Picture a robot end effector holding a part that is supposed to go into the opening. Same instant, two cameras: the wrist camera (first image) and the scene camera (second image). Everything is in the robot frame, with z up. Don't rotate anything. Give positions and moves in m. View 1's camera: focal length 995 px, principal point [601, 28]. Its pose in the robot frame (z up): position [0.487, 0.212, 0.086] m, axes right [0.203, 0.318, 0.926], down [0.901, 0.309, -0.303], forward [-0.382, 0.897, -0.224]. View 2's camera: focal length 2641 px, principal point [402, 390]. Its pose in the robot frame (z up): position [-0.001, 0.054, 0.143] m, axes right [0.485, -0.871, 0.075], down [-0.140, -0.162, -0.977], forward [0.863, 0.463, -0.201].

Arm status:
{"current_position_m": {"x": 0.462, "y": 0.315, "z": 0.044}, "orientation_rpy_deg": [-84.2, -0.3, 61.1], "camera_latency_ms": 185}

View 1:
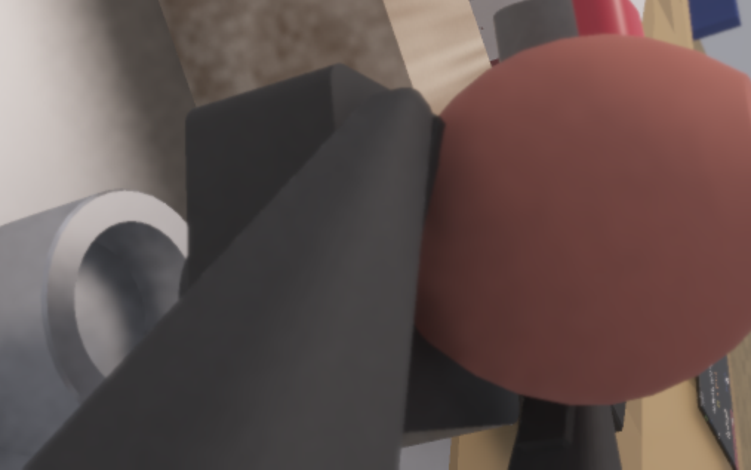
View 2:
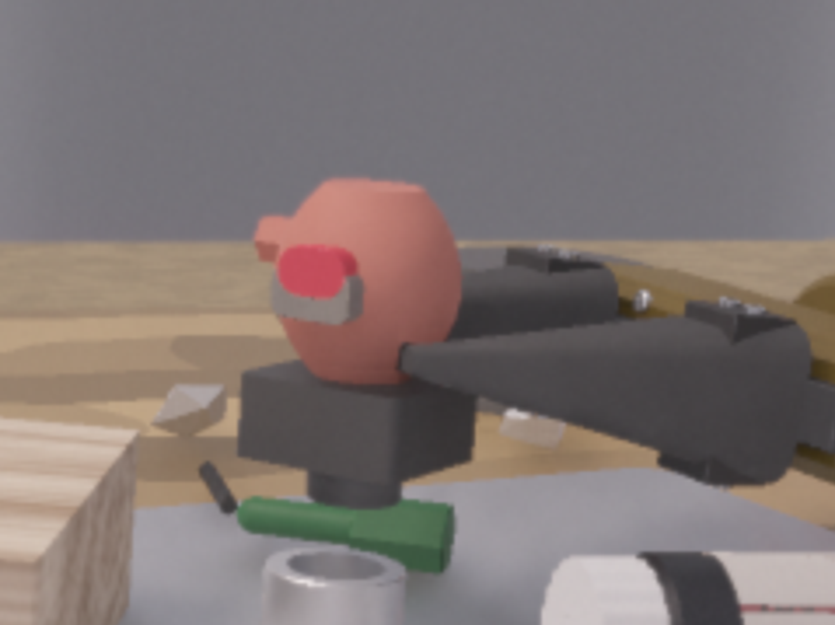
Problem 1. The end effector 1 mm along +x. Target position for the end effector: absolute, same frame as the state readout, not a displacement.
{"x": 0.463, "y": 0.315, "z": 0.044}
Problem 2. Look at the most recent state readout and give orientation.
[-84.2, -0.3, 61.1]
